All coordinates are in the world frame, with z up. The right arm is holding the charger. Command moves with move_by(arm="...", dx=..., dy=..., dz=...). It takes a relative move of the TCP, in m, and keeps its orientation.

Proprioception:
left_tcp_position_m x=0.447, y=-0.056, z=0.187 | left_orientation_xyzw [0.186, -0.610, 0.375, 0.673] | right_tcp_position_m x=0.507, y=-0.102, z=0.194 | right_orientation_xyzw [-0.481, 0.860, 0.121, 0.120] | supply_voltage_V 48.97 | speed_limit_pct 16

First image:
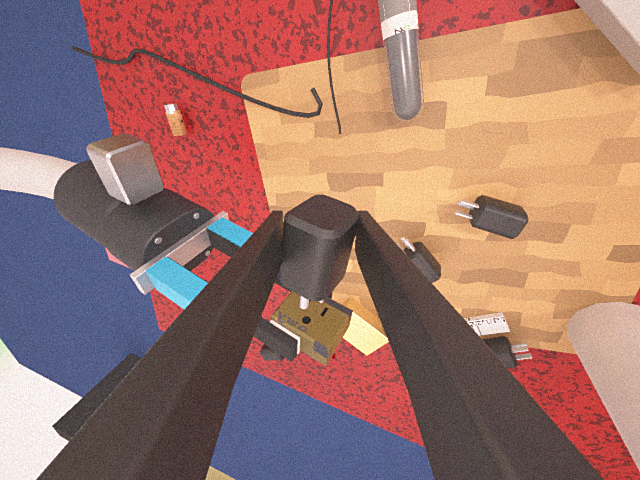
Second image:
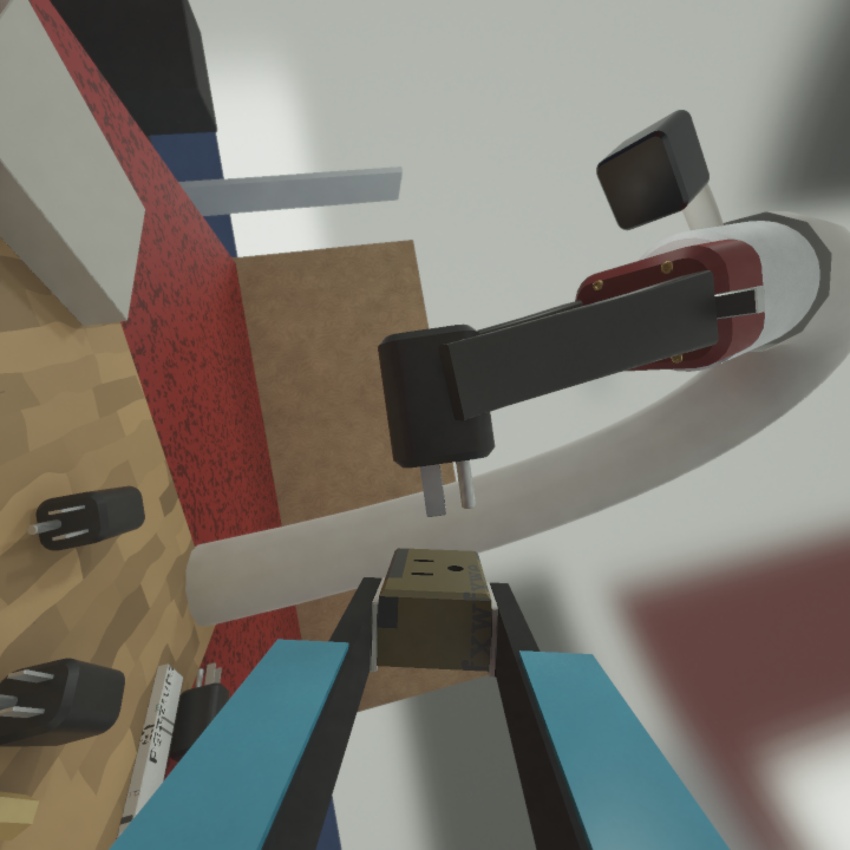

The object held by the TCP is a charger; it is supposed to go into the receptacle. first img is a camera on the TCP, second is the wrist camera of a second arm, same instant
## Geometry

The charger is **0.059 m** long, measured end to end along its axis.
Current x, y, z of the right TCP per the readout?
x=0.507, y=-0.102, z=0.194
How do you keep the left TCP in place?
move_by(arm="left", dx=0.000, dy=0.000, dz=0.000)
